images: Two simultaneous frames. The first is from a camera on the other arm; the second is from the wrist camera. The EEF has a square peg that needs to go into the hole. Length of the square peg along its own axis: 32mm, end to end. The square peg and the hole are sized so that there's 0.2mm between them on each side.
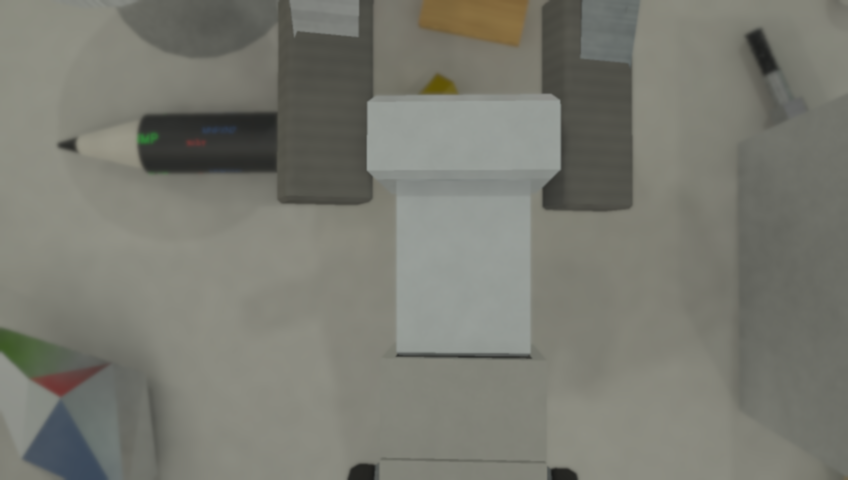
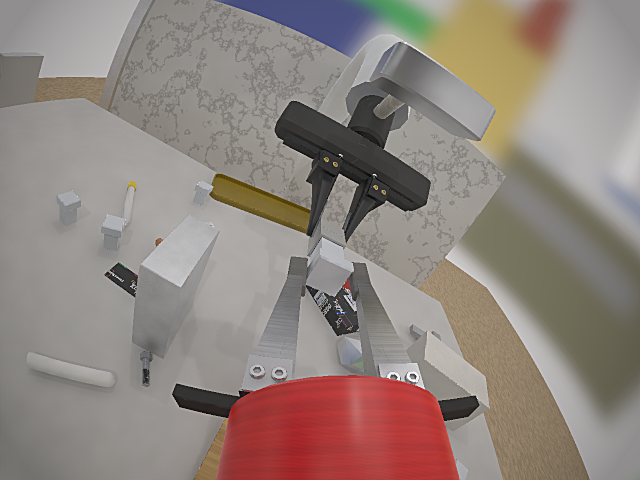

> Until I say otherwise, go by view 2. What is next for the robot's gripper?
It's lined up and straight, so guide it straight in.
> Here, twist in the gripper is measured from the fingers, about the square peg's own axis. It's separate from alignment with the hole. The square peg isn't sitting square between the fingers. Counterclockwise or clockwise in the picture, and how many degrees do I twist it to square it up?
Counterclockwise, 22°
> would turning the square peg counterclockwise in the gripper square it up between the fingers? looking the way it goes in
yes
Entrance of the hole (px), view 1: (463, 350)
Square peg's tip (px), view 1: (463, 348)
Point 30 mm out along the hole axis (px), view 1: (465, 130)
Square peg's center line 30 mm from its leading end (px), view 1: (463, 128)
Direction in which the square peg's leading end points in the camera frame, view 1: [0.00, 1.00, -0.03]
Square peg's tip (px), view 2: (326, 251)
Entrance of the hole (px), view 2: (326, 250)
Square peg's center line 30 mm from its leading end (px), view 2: (327, 275)
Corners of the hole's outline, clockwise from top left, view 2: (321, 236), (343, 246), (330, 264), (310, 254)
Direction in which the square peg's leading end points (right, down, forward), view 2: [0.00, -0.47, 0.88]
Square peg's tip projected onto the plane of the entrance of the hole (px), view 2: (326, 250)
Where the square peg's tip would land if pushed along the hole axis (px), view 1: (463, 350)
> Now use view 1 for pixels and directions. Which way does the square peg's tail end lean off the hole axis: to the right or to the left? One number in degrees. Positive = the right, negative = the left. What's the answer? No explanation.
0
